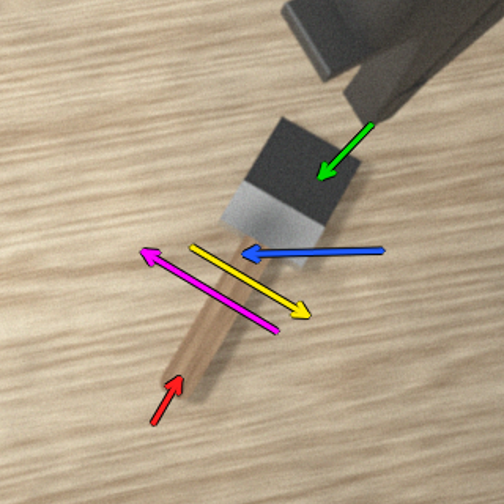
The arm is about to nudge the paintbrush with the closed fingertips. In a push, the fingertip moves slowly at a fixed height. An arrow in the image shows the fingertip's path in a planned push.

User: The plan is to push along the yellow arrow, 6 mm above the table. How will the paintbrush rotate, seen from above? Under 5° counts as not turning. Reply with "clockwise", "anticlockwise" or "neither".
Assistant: anticlockwise
